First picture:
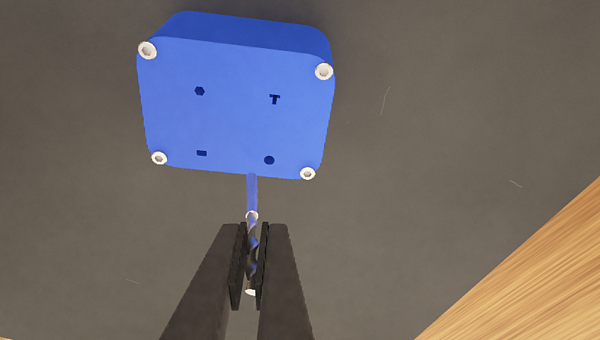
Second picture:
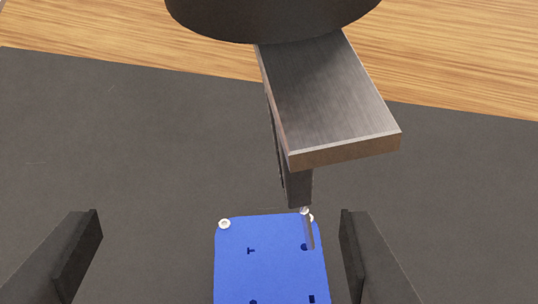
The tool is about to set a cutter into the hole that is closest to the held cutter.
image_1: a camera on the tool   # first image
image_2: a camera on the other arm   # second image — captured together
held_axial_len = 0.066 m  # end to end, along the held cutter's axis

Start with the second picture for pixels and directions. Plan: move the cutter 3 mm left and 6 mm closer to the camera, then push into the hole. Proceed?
Not yet. That move goes the wrong way. Tilt the cutter's back end 10° right and 5° closer to the camera, pivoting on its leading end. Shift the cutter 3 mm left and 6 mm farther from the camera. Then slide it straight in.
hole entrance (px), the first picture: [269, 160]
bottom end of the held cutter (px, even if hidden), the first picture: [251, 176]
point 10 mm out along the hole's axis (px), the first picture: [267, 173]
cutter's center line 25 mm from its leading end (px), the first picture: [251, 209]
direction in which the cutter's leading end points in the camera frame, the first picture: [-0.12, -0.46, 0.88]
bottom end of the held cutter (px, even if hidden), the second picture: [311, 247]
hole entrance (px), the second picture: [304, 247]
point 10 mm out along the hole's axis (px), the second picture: [305, 237]
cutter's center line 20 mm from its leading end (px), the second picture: [306, 223]
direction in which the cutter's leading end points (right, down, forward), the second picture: [0.18, 0.74, 0.65]
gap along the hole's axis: 10 mm
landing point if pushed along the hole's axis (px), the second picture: [310, 257]
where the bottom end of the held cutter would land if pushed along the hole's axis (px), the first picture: [254, 162]

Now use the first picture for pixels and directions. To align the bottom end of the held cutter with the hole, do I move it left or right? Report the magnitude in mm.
6 mm right

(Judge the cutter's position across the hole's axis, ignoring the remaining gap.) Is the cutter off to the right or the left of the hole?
It's off to the left.
